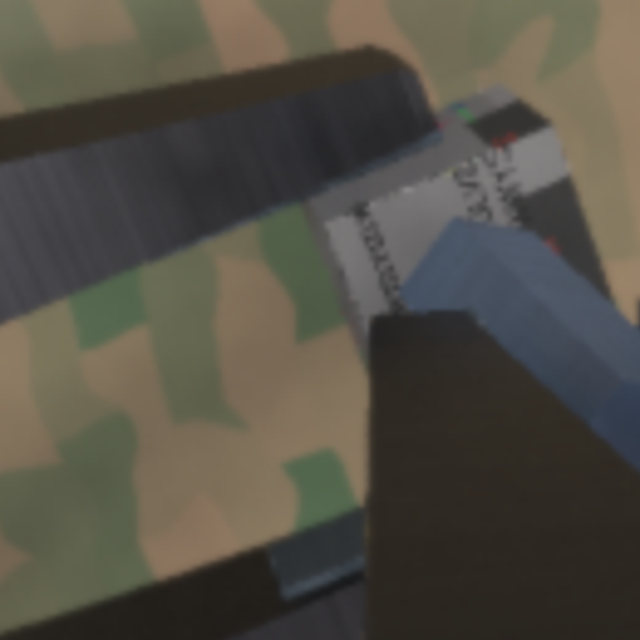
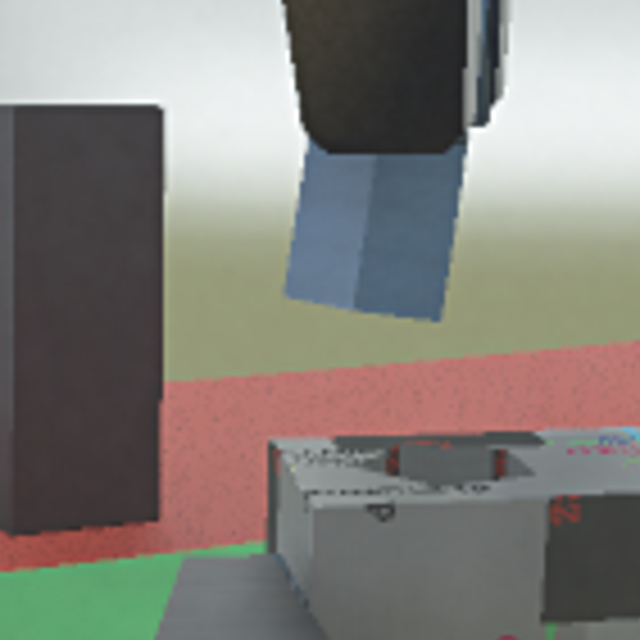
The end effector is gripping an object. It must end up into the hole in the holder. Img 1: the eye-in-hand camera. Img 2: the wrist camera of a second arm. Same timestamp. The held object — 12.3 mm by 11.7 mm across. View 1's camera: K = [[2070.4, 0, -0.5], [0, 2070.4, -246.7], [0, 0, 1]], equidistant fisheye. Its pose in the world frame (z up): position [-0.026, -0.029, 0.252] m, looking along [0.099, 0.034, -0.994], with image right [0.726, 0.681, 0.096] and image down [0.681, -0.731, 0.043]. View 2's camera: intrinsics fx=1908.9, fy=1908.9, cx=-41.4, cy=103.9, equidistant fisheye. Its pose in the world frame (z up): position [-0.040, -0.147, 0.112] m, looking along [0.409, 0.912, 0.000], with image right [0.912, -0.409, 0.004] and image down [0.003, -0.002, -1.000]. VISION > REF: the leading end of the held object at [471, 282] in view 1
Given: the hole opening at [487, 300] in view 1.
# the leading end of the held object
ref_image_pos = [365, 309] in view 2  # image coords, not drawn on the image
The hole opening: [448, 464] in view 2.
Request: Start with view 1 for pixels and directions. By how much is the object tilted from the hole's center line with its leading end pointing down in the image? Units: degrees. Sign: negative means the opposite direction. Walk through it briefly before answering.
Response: Leading end at [471, 282]
30 mm back along its center line: [636, 451]
If it were straight, that would be at [584, 412]
The difference has a component of 46.1 px down in the image
At about 13.43 px/mm, that's 46.1 / 13.43 = 3.4 mm
Its back end leans asin(3.4 / 30) = 7° that way, so its leading end points up in the image
=> -7
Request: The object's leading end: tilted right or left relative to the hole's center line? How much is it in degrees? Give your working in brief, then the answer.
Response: Leading end at [471, 282]
30 mm back along its center line: [636, 451]
If it were straight, that would be at [584, 412]
The difference has a component of 58.0 px right
At about 13.71 px/mm, that's 58.0 / 13.71 = 4.2 mm
Its back end leans asin(4.2 / 30) = 8° that way, so its leading end points left
=> Left, 8°
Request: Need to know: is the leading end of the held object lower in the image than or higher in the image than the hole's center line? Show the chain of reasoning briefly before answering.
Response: Leading end at [471, 282], hole at [487, 300]
Gap along the axis ≈ 13.1 mm
Pushed straight in, it lands at [432, 237]
Its miss has a component of 66.3 px up in the image
Scale that way ≈ 10.79 px/mm
Offset = 66.3 / 10.79 = 6.1 mm
=> Higher
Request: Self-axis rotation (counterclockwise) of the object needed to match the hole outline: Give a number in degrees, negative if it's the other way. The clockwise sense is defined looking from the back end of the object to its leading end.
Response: 3
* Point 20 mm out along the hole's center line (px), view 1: [554, 377]
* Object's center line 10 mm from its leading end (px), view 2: [385, 179]
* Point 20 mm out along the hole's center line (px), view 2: [455, 214]
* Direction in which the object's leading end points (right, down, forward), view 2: [-0.16, 0.99, -0.03]
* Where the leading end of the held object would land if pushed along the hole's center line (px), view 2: [360, 475]
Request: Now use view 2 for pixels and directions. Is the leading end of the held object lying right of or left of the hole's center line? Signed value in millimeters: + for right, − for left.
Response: -6.9
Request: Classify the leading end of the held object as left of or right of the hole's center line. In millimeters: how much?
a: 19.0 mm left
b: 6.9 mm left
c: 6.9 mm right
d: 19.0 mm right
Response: b
